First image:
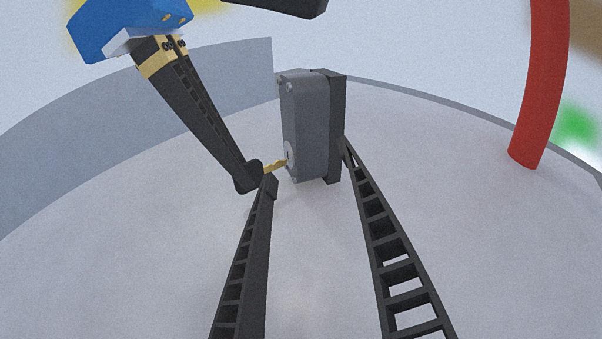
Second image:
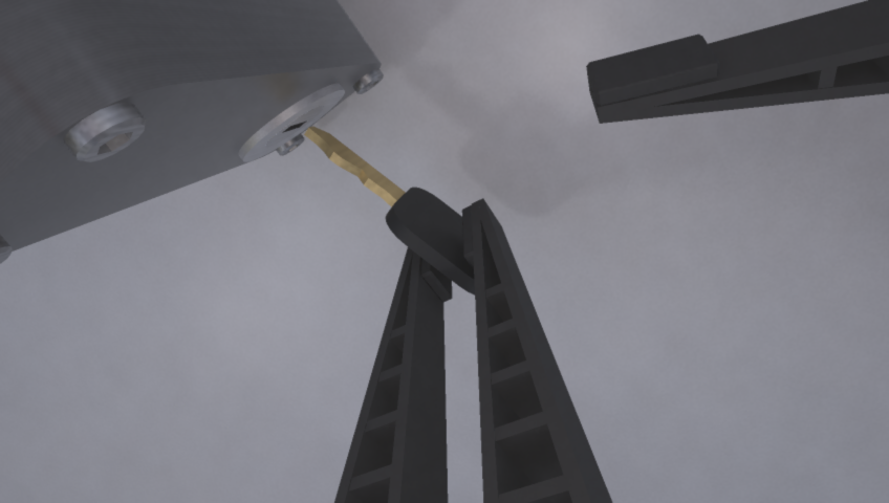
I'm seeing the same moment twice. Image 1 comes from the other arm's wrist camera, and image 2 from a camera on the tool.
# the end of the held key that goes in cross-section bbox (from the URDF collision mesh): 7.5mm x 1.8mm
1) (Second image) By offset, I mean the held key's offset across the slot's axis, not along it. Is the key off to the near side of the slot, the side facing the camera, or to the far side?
far
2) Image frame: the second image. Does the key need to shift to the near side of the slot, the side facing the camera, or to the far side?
near
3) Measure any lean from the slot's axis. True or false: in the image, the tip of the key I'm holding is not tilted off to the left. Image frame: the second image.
False
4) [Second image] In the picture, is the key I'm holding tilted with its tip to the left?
Yes
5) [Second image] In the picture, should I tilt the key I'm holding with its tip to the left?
No
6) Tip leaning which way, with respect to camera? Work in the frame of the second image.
Away from the camera.
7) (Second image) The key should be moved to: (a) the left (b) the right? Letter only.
a
